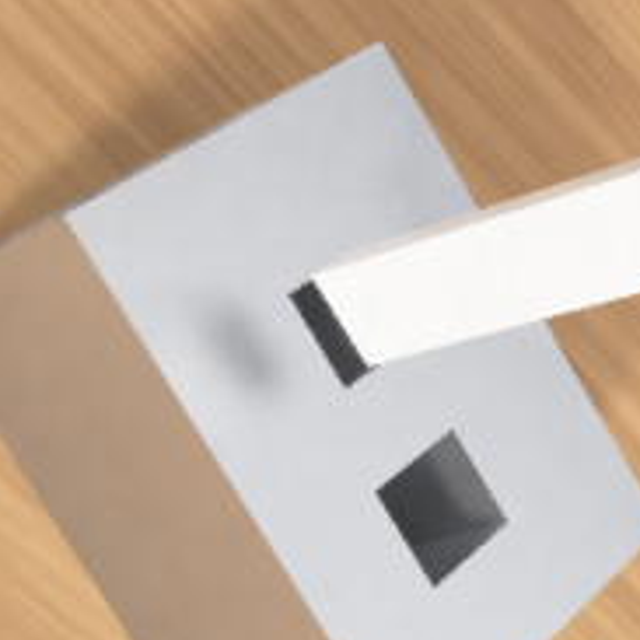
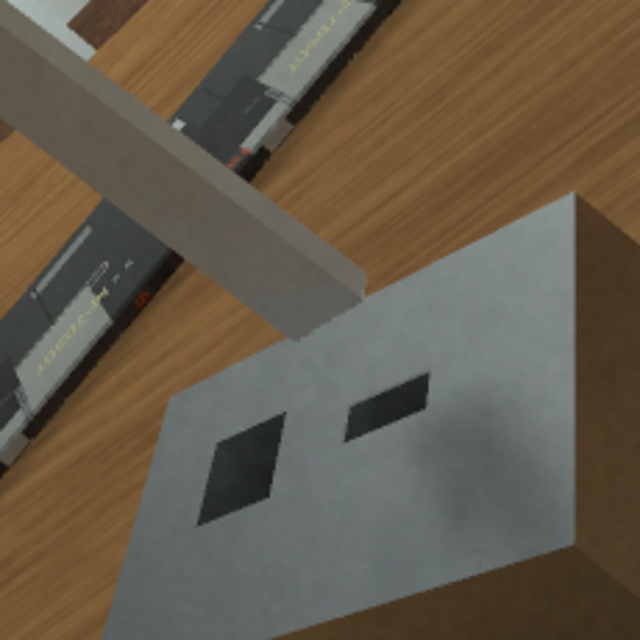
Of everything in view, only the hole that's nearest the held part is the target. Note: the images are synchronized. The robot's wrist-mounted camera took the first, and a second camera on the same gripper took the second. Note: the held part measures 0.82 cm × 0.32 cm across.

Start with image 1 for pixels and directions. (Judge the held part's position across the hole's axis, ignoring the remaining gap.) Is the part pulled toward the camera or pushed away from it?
pulled

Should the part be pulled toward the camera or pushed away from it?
pushed

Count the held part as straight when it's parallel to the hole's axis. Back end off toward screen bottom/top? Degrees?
Toward screen bottom, 2.5°

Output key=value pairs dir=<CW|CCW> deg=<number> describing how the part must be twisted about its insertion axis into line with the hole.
dir=CW deg=3.1

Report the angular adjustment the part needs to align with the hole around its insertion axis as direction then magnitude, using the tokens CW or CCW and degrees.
CW 3.1

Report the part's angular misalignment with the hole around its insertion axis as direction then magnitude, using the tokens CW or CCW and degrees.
CCW 3.1
